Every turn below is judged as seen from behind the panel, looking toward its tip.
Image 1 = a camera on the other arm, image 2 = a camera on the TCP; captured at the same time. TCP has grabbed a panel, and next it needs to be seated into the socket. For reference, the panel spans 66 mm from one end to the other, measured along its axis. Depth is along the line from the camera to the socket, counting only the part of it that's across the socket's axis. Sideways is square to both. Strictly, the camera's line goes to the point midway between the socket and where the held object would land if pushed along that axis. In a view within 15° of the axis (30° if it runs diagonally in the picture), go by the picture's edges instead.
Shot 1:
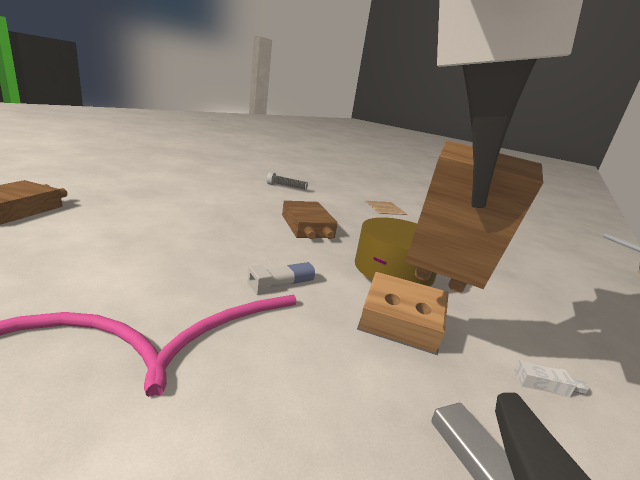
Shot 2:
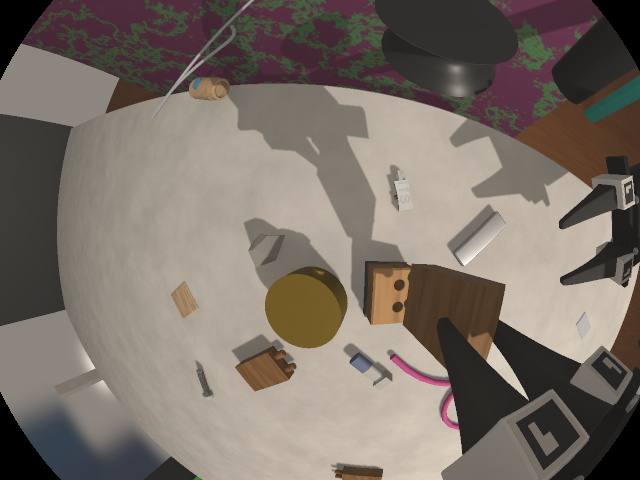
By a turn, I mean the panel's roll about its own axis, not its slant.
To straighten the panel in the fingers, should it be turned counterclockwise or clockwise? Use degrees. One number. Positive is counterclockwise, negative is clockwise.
4

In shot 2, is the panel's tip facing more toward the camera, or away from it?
away

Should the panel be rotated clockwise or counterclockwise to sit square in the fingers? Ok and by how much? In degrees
counterclockwise, 4°

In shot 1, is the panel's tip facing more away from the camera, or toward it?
away
